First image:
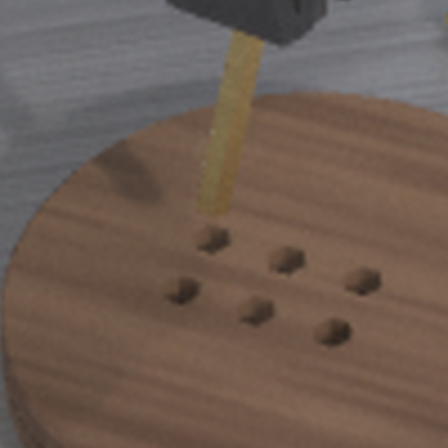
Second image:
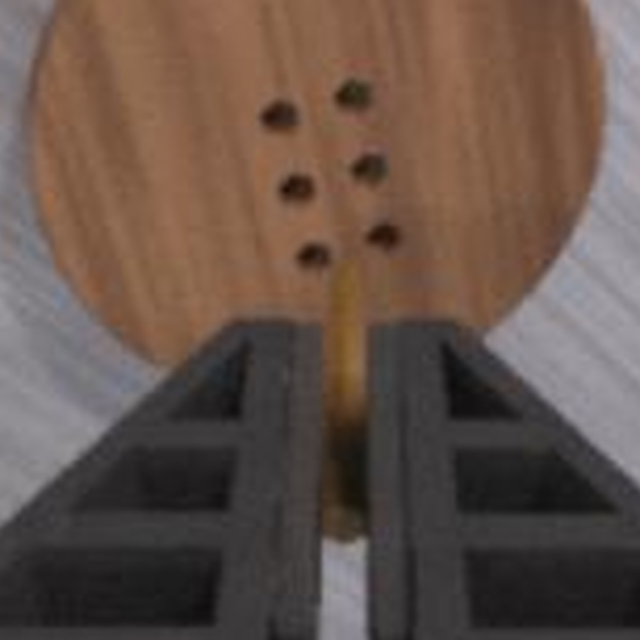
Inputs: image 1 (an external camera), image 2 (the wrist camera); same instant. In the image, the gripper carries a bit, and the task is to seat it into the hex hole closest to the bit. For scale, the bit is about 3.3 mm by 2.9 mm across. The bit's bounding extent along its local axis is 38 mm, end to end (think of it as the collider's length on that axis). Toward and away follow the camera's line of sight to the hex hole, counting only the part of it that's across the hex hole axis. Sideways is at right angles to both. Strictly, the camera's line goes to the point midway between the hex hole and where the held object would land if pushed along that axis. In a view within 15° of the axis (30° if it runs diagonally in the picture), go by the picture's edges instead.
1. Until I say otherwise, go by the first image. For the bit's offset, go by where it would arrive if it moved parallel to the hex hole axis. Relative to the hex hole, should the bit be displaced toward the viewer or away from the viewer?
Away from the viewer
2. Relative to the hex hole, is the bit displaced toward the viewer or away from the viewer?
Toward the viewer
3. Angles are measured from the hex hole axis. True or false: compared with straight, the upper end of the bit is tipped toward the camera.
False
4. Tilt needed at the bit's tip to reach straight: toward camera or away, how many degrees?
Away, 8.0°
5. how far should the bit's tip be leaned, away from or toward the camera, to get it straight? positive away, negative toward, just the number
+8.0°
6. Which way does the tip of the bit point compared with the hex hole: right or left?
Left
